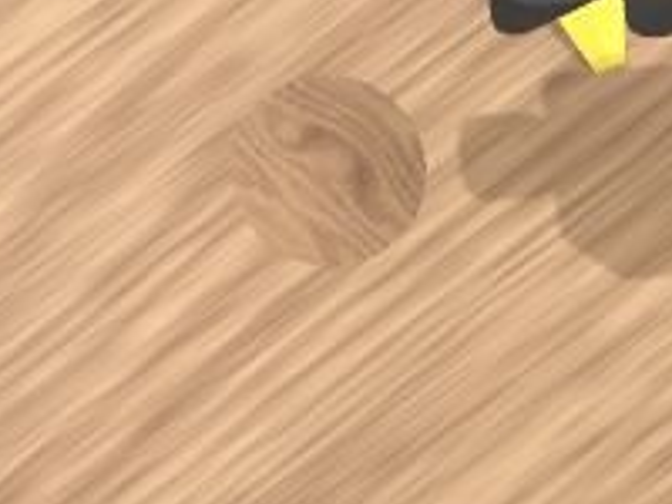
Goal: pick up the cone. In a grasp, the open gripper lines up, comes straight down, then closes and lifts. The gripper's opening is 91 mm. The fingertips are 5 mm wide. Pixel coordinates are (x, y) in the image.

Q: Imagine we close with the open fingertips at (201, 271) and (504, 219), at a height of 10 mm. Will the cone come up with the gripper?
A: No
